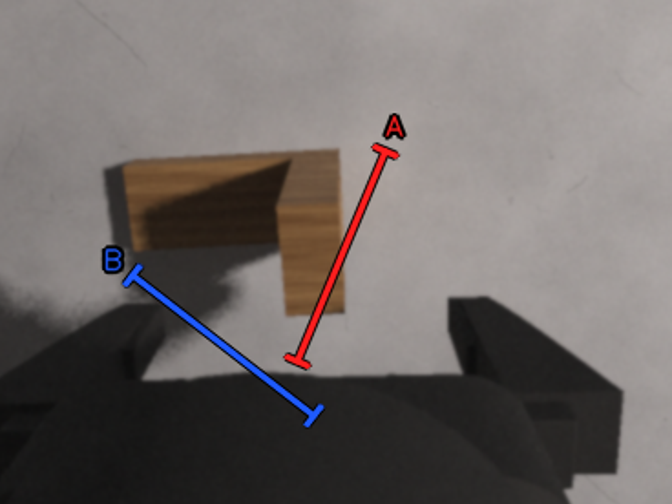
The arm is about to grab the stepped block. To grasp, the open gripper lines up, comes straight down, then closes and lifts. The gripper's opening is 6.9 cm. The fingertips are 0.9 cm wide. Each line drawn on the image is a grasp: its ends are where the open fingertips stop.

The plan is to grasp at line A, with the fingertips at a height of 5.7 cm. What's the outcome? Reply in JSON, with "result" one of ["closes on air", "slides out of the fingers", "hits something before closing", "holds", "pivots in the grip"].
{"result": "slides out of the fingers"}
